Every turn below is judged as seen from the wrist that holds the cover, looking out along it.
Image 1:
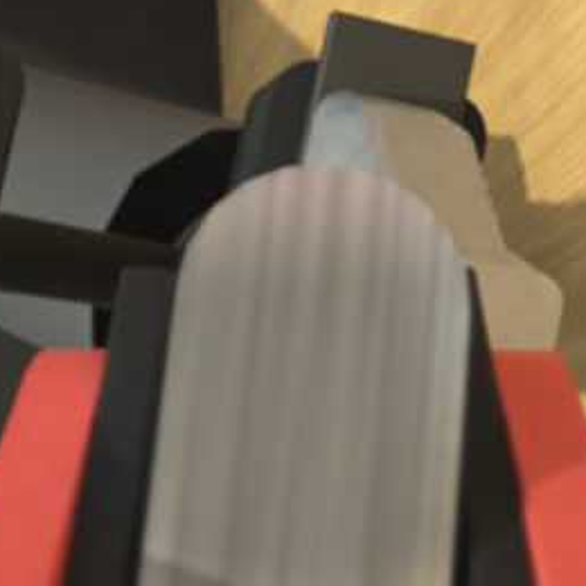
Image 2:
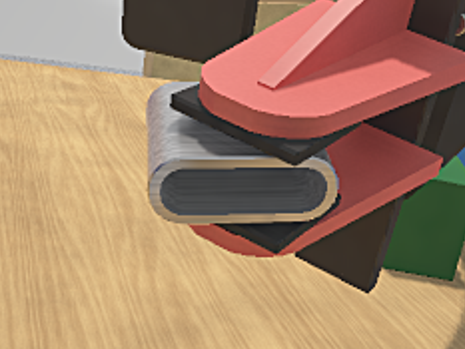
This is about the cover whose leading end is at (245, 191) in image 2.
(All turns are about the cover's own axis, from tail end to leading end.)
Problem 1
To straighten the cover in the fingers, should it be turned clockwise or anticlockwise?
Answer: anticlockwise
